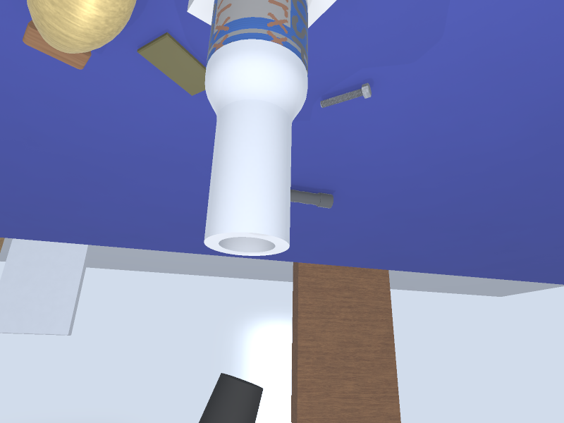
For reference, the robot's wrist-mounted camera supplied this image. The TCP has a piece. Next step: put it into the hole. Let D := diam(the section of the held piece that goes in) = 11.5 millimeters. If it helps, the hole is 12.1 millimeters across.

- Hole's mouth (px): (247, 245)
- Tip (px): (242, 380)
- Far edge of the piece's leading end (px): (242, 379)
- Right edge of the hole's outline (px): (275, 246)
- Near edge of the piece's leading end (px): (242, 382)
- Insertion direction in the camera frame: [0.02, -0.93, 0.36]
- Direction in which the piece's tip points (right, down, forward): [0.32, -0.87, 0.38]
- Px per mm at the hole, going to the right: 4.7
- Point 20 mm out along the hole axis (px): (241, 344)
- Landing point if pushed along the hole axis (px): (249, 251)
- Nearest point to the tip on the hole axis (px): (238, 382)
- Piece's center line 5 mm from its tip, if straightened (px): (240, 408)
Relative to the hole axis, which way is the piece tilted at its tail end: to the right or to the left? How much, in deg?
Left, 17 deg
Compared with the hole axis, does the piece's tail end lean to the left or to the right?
Left
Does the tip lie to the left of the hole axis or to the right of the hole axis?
Right
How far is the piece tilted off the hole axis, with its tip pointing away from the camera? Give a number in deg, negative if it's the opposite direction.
1
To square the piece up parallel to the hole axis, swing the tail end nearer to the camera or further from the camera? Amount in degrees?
Further, 1 deg
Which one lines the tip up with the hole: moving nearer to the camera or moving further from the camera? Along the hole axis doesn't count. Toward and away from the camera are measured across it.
Nearer
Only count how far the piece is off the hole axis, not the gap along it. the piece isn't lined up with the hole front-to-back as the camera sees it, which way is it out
back, away from the camera
